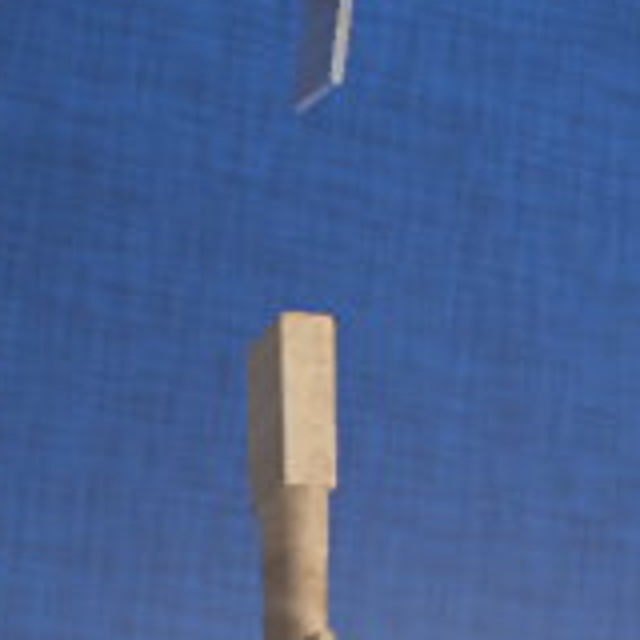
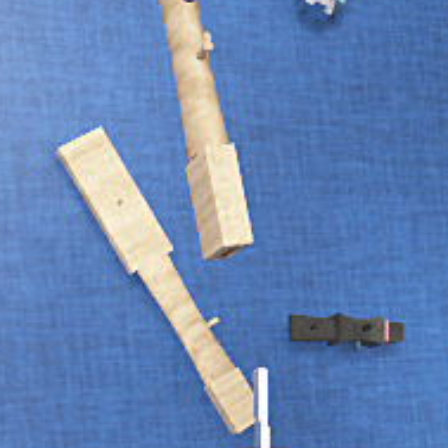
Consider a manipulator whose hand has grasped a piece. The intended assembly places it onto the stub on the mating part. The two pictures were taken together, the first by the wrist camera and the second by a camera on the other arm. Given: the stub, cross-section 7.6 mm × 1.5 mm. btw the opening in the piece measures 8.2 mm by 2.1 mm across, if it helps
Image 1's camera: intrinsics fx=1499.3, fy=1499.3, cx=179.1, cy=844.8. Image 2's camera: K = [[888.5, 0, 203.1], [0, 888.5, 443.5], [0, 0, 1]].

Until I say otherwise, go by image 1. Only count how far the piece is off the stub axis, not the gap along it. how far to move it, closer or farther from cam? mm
closer, 7.8 mm

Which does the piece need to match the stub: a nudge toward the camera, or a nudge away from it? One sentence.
It needs a nudge toward the camera.

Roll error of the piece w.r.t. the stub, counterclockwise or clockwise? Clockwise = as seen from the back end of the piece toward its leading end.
counterclockwise

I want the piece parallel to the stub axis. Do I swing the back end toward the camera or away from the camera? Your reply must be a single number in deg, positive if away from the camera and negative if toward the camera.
-5
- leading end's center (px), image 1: [288, 332]
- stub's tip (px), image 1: [315, 96]
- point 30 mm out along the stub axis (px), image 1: [281, 365]
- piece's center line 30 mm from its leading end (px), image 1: [293, 601]
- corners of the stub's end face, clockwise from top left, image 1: [289, 109], [330, 77], [341, 83], [300, 115]
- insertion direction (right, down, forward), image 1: [0.13, -0.99, 0.09]
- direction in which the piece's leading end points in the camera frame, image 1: [-0.02, -1.00, 0.01]
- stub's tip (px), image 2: [259, 368]
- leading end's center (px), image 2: [228, 252]
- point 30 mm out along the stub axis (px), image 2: [254, 205]
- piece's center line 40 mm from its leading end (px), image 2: [187, 44]
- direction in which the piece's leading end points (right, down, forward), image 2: [0.20, 0.98, 0.03]
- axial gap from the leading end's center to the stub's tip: 22.8 mm
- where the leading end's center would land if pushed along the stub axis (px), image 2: [232, 371]
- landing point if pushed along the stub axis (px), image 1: [312, 137]

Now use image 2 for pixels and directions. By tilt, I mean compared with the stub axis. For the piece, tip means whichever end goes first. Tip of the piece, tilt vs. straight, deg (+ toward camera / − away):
-2°

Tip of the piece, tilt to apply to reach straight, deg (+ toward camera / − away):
2°

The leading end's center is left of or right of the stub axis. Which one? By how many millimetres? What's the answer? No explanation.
left, 5.1 mm

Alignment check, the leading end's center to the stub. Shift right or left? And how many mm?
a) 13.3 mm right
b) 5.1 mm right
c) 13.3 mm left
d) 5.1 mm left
b

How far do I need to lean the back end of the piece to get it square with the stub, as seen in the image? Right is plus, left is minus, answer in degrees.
9°

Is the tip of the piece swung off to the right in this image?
Yes.
